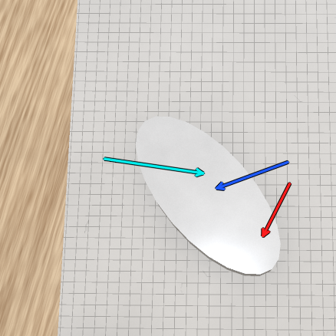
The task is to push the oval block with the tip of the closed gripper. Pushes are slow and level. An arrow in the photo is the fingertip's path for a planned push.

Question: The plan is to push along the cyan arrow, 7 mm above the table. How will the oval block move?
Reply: It slides, and turns clockwise by about 20° (seen from above).
